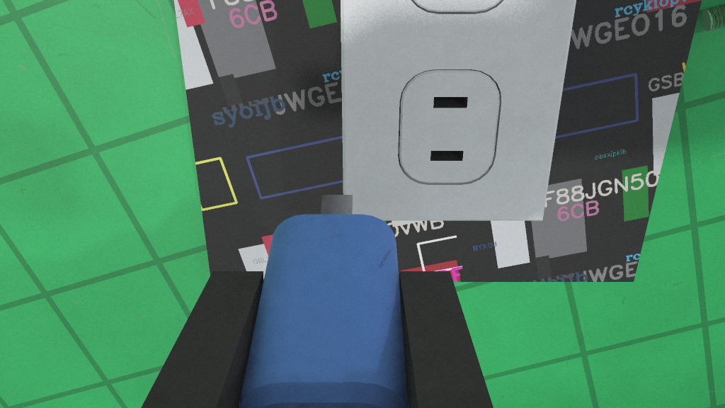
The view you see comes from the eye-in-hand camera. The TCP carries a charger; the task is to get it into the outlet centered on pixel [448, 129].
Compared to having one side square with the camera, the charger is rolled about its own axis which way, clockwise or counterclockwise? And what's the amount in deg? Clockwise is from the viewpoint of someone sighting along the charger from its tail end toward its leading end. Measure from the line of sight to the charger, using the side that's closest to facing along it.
Counterclockwise, 3.6°
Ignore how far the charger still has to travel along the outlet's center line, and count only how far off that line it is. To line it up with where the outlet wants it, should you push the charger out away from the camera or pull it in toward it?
Pull in
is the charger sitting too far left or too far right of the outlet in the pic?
too far left
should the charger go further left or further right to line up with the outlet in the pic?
further right
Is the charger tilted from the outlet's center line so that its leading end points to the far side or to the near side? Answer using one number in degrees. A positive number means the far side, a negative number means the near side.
-3.6
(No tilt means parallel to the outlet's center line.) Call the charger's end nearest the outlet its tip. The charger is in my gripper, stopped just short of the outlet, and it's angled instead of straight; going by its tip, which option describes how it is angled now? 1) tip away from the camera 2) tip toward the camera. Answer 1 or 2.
2
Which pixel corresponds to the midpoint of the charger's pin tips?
(338, 222)
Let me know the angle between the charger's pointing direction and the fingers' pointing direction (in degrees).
14.4°
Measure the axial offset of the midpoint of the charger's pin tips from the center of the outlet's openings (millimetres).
13.7 mm
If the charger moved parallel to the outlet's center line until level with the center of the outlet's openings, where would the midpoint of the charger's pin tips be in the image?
(339, 192)
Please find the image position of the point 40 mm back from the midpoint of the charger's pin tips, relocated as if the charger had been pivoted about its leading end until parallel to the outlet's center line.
(330, 347)
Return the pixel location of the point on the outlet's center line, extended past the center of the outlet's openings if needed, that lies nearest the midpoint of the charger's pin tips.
(456, 155)
